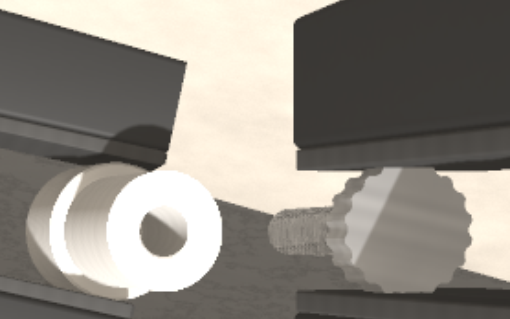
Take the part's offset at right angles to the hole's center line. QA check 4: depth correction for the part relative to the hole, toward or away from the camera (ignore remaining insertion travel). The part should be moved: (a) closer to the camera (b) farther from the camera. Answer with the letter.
a
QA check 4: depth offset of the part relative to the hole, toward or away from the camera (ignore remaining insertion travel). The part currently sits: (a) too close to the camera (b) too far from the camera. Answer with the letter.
b
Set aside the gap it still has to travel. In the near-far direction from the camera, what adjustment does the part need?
Move it nearer the camera.
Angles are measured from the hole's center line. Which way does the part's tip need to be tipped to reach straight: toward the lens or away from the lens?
Toward the lens, by 4°.
